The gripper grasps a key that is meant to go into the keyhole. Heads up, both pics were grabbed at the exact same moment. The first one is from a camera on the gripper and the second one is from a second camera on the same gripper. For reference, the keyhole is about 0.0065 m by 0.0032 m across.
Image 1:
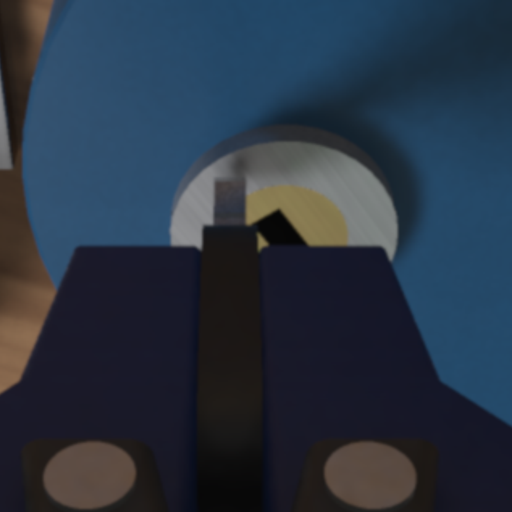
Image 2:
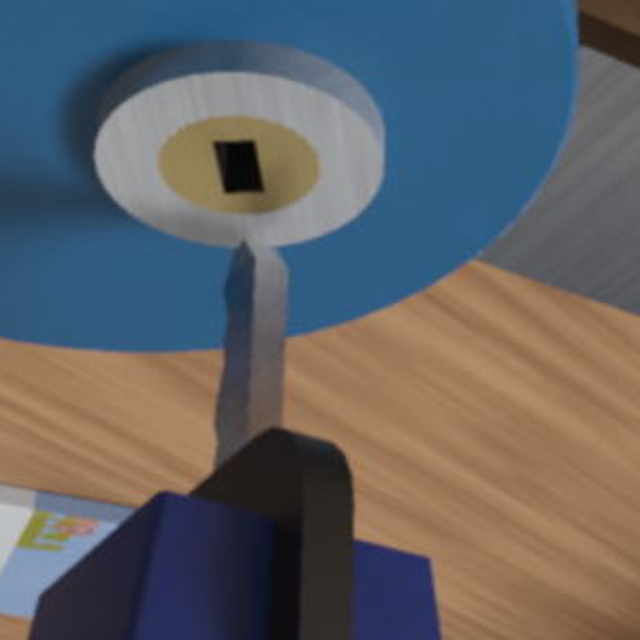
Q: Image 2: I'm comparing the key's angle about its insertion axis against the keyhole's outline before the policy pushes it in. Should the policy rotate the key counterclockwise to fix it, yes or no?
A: Yes.
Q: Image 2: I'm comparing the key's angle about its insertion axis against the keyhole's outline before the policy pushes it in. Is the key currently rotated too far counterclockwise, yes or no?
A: No.
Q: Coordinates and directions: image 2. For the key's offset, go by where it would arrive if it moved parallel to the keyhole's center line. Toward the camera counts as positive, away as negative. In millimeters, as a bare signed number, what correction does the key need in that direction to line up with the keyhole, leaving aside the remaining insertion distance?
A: 8.5
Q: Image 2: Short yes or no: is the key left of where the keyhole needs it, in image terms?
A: No
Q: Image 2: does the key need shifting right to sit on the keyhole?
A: no
